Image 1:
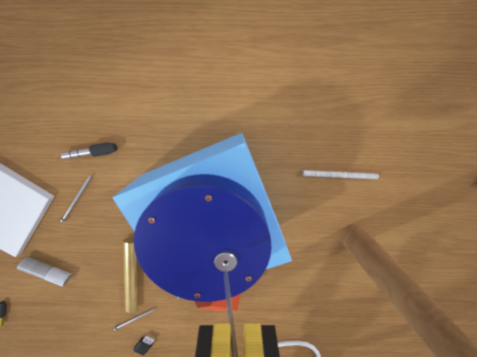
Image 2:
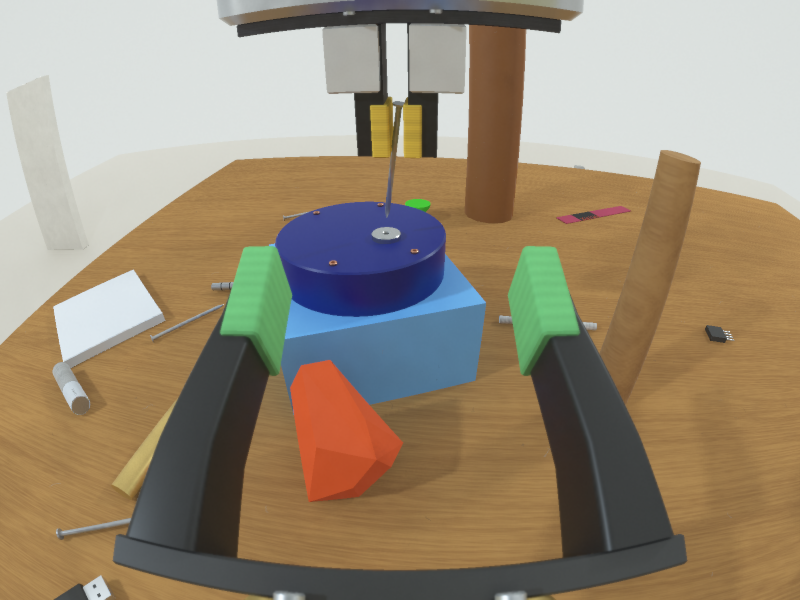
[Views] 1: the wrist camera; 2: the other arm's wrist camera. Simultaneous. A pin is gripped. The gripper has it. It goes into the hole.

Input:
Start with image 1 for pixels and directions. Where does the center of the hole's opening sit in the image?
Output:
[225, 262]

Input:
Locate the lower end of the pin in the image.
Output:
[225, 268]

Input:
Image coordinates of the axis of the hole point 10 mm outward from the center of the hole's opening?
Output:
[224, 273]

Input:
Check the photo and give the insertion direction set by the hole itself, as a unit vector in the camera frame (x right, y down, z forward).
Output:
[0.00, -0.32, 0.95]

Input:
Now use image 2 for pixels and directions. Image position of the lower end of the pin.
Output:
[386, 217]

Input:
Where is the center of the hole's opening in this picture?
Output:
[386, 232]

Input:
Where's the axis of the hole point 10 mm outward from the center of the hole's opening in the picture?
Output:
[385, 215]

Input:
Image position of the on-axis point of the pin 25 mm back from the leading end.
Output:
[391, 175]

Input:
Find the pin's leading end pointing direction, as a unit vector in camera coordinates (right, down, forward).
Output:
[-0.11, 0.71, 0.70]

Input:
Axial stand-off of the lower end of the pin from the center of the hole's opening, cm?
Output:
0.77 cm

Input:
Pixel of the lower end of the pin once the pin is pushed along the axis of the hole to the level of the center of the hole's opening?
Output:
[387, 231]

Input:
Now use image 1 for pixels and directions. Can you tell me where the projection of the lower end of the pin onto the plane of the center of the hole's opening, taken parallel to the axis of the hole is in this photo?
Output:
[225, 260]

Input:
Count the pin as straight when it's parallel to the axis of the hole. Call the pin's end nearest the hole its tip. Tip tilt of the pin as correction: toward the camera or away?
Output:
As correction, the tip should be tilted 10° away from the camera.

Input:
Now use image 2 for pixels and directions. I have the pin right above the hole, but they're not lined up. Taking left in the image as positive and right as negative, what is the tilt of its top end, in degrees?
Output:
-6°

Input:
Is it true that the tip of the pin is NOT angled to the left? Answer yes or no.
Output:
no
